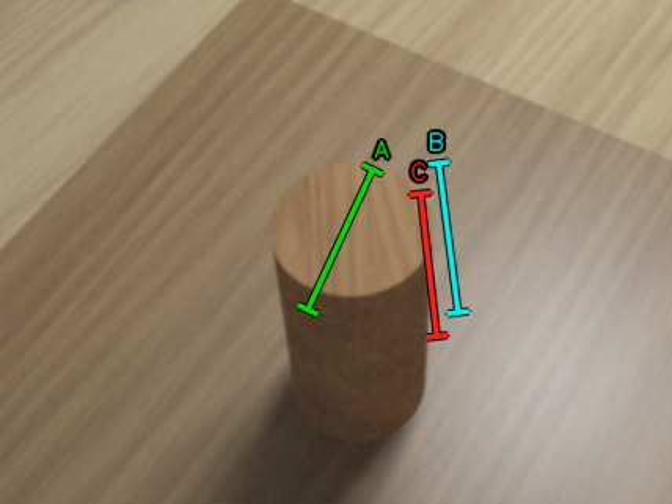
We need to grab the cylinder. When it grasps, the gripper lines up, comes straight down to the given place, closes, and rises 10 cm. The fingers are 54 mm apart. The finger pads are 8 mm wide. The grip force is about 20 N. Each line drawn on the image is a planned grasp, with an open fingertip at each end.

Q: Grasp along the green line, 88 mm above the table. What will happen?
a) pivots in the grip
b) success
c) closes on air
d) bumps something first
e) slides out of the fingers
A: b
